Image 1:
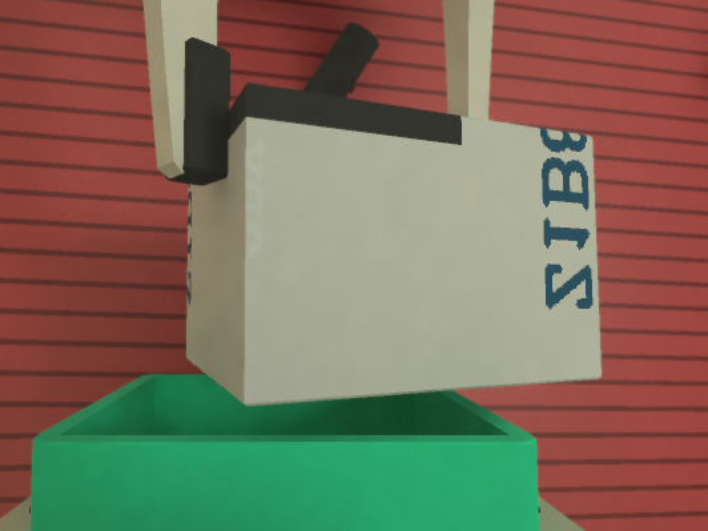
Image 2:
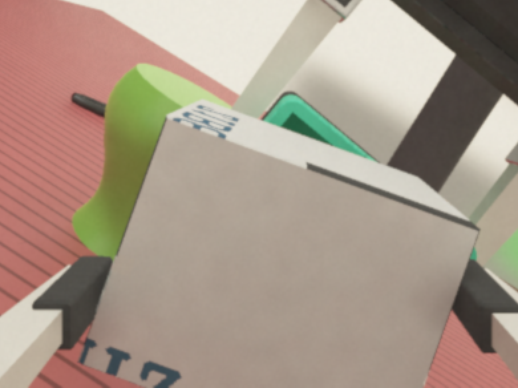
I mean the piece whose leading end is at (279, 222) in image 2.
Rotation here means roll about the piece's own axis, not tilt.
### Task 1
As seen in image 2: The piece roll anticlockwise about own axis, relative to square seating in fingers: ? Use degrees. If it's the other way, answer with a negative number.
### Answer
-19
